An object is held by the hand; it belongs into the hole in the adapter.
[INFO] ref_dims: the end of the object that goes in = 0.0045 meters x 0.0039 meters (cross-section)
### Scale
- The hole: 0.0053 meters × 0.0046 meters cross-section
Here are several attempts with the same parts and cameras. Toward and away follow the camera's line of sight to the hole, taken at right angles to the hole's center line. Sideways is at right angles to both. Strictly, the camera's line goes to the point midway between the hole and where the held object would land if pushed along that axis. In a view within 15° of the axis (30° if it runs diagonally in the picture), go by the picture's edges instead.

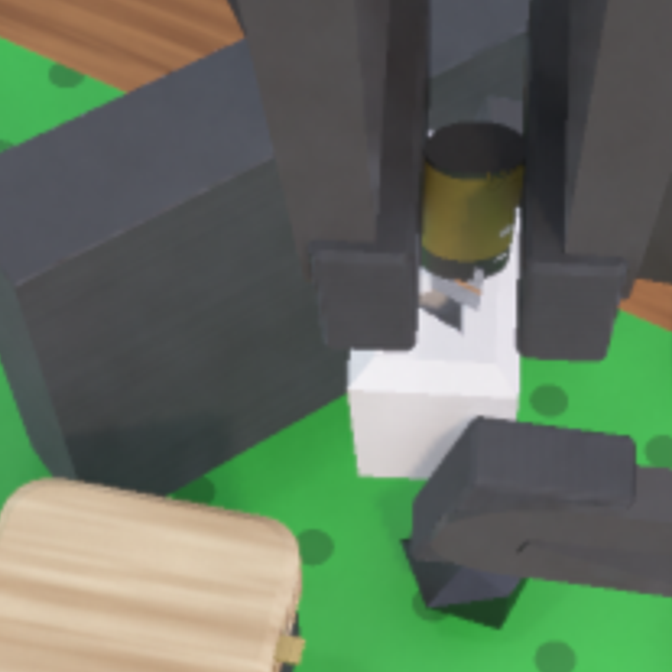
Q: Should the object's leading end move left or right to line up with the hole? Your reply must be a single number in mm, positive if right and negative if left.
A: -1.3
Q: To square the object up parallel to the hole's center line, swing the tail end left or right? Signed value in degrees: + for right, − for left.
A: -2
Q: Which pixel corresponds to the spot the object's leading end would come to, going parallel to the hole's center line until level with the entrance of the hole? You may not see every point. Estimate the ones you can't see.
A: (460, 302)

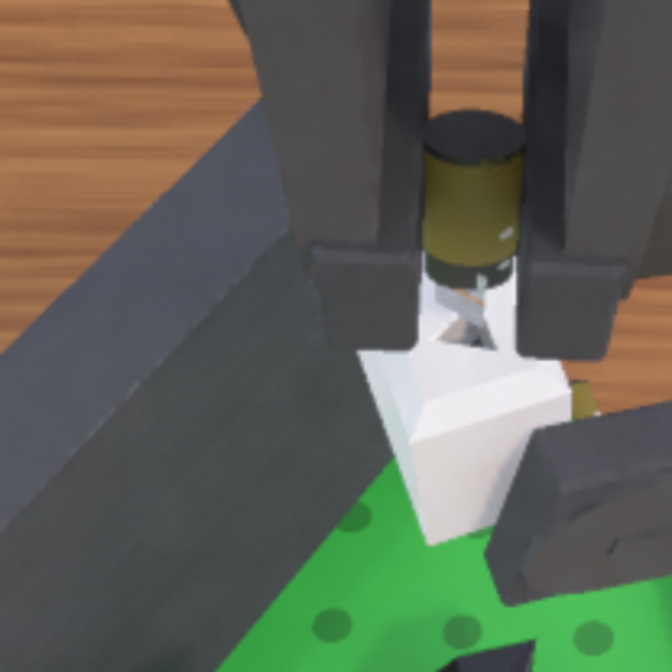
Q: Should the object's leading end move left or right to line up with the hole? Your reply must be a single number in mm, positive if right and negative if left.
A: -0.1
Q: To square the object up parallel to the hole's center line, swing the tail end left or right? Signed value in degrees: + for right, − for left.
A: -3
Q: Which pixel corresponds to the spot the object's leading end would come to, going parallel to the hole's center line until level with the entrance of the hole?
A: (469, 327)

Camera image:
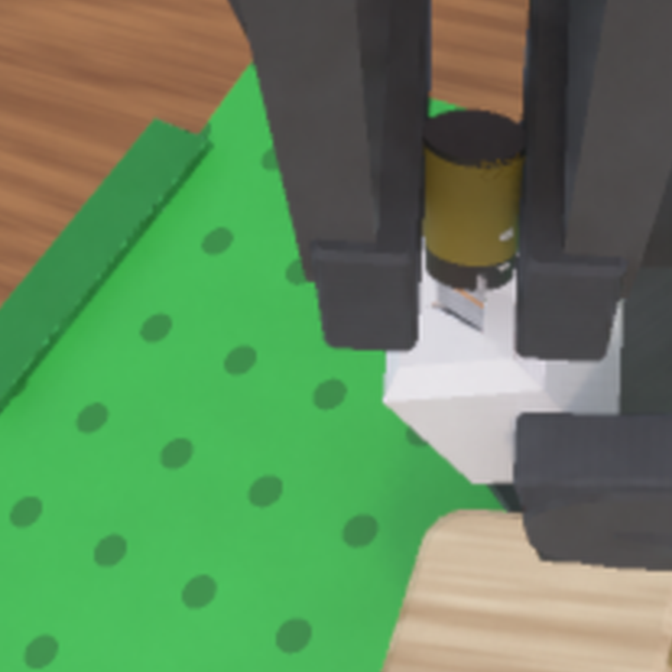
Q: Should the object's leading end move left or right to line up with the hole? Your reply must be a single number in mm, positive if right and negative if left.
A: -0.1
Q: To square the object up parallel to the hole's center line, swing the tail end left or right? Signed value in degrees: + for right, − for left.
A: -17
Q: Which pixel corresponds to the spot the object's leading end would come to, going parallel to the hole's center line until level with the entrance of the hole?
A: (474, 311)

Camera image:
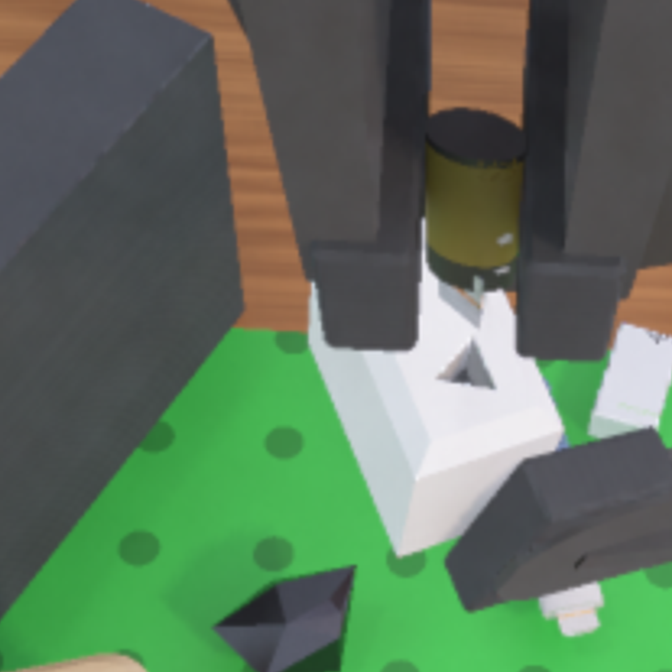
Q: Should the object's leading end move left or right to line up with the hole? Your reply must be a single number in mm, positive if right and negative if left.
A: 1.2
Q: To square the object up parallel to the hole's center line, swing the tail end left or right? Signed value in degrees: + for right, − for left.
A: 5
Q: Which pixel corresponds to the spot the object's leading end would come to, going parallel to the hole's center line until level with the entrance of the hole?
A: (455, 359)

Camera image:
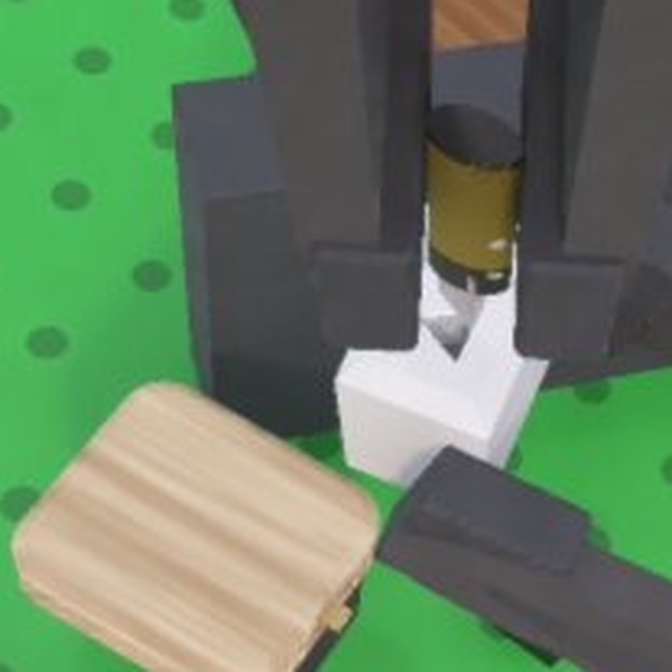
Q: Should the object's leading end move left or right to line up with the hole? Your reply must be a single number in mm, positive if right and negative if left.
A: -1.3
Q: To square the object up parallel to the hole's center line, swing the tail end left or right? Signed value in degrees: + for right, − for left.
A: 0
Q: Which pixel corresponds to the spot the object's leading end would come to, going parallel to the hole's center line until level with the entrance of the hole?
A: (466, 341)

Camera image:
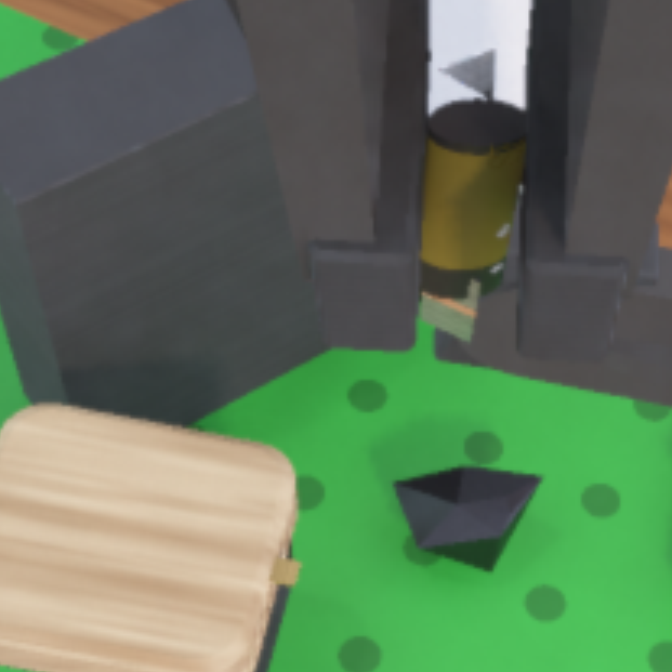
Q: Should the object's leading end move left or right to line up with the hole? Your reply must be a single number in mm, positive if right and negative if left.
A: 0.7
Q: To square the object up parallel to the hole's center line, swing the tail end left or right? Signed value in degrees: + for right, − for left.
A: -2
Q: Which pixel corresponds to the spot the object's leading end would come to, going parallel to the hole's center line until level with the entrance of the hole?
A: (451, 320)

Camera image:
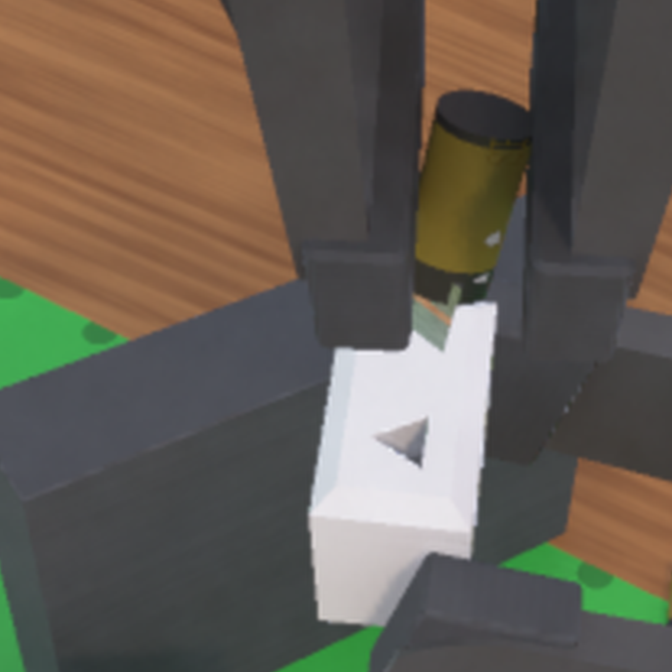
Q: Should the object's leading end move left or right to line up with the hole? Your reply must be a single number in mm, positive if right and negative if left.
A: -1.8
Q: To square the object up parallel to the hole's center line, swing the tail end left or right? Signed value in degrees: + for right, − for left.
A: -7
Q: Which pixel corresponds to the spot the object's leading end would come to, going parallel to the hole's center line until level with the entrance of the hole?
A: (428, 429)

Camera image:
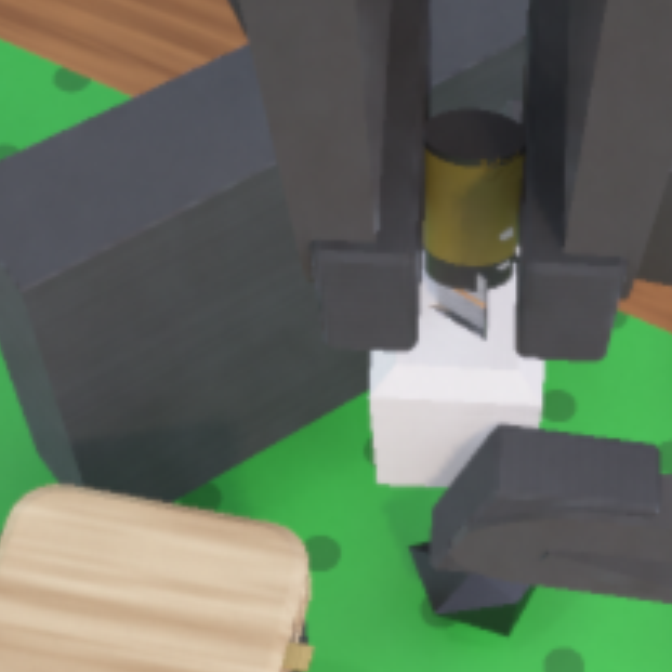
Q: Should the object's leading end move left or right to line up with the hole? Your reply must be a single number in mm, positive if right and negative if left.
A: 0.0
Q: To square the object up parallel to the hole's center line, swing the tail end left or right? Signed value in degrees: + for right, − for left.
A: 0
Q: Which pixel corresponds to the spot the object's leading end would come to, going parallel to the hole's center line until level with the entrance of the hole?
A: (467, 307)
